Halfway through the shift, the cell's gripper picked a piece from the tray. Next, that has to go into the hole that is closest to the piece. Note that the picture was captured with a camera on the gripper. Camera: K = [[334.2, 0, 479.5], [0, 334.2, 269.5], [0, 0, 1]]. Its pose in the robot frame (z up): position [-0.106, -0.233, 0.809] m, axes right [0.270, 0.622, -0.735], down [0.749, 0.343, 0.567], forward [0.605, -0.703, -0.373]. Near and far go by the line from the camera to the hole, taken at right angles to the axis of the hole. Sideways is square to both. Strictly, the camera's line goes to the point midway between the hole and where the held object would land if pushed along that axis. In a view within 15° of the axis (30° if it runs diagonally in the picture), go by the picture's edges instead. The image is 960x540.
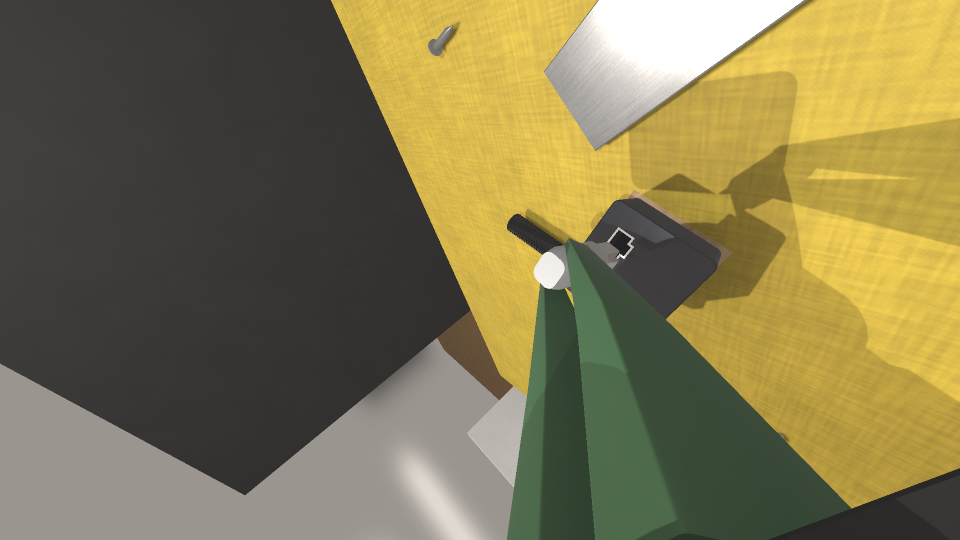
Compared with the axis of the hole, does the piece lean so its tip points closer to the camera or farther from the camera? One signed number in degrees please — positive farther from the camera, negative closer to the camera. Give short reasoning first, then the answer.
Tip at (606, 256)
30 mm back along its center line: (572, 264)
If it were straight, that would be at (580, 269)
The difference has a component of 5.9 px farther from the camera
At about 2.51 px/mm, that's 5.9 / 2.51 = 2.4 mm
Its back end leans asin(2.4 / 30) = 5° that way, so its tip points closer to the camera
Answer: -5
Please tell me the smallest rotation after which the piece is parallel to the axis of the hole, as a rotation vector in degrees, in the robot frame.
[-6, 1, -4]
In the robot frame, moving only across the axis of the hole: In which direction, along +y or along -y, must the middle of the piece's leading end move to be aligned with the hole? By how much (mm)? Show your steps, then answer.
Move down in the image ≈ -2.9 mm, along [0.72, 0.66, 0.24]
Move farther from the camera ≈ -1.8 mm, along [0.50, -0.72, 0.49]
y: -2.9 × 0.66 + -1.8 × -0.72 = -0.6 mm
Answer: -y, 0.6 mm
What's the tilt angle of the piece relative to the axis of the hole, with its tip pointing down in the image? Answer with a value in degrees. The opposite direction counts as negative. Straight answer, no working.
6
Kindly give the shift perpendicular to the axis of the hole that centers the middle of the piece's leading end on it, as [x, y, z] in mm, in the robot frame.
[-3.0, -0.6, -1.6]
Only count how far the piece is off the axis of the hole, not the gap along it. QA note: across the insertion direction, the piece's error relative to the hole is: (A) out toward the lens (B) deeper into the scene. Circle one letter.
B
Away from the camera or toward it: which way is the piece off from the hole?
away
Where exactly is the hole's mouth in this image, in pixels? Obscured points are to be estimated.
(617, 244)
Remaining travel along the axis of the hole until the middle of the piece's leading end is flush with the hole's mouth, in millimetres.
15.8 mm
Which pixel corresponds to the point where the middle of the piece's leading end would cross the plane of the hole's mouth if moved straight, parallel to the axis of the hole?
(616, 251)
